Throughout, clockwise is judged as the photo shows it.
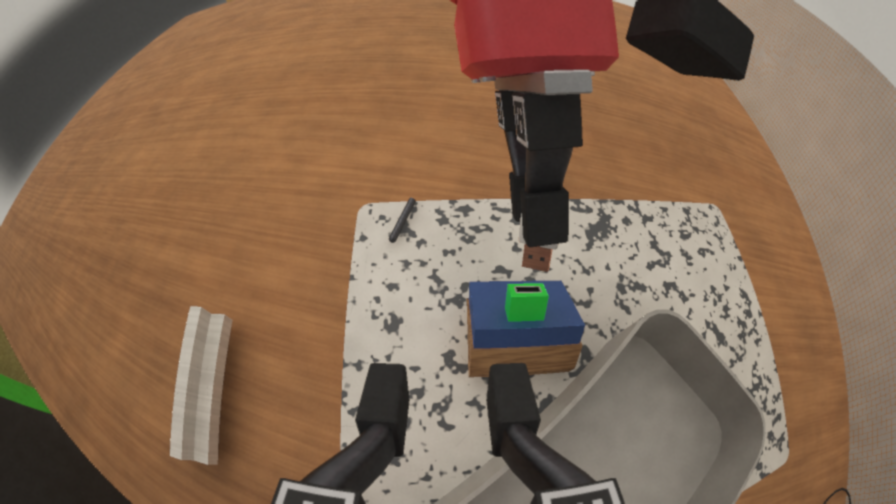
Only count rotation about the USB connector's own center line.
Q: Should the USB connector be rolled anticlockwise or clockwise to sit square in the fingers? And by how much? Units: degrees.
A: 25 deg anticlockwise

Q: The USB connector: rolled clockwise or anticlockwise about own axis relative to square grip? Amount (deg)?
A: 25 deg clockwise

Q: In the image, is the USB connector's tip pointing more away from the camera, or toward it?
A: Away
